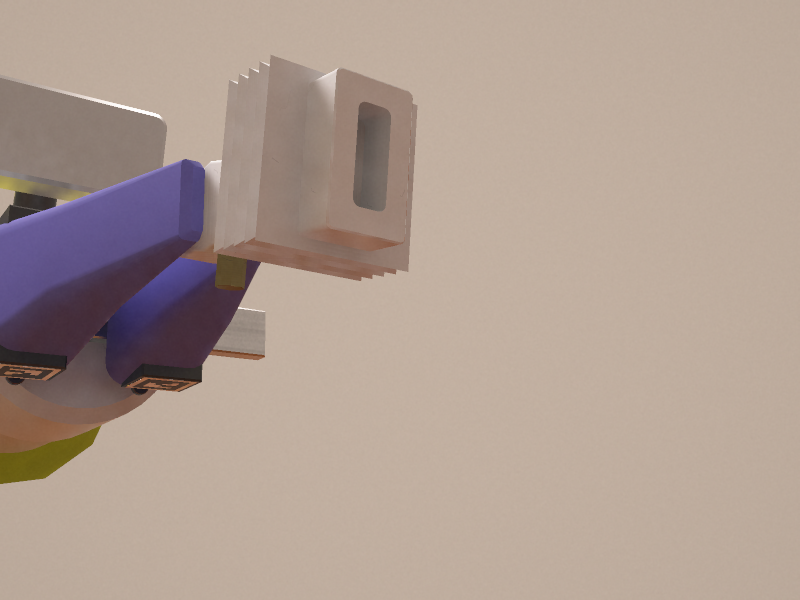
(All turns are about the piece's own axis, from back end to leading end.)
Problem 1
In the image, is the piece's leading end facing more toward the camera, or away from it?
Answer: Toward
